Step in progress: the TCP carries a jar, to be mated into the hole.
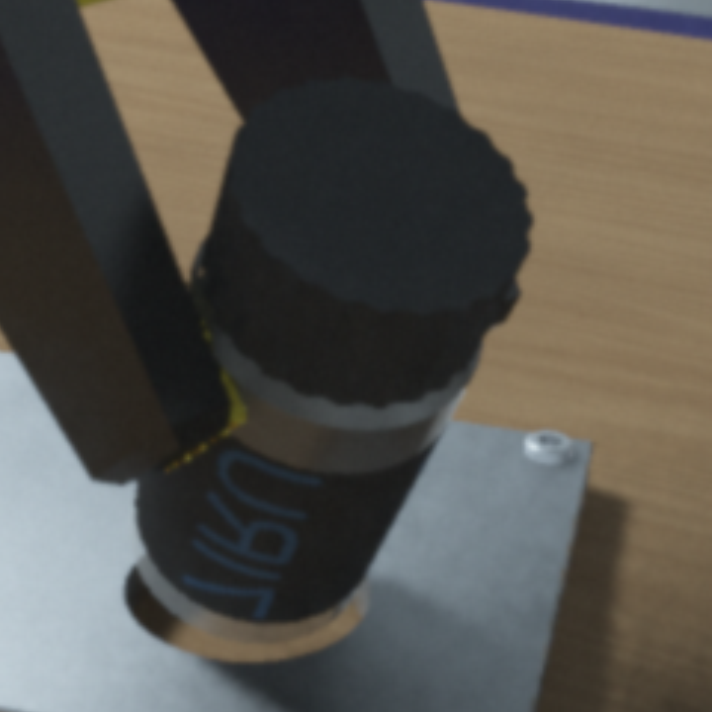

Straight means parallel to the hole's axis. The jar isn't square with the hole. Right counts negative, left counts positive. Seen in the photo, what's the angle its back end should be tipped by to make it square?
10.9°

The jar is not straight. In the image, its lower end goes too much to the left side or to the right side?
left

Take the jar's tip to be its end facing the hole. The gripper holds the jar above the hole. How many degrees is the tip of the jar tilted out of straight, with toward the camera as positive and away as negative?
-27.1°
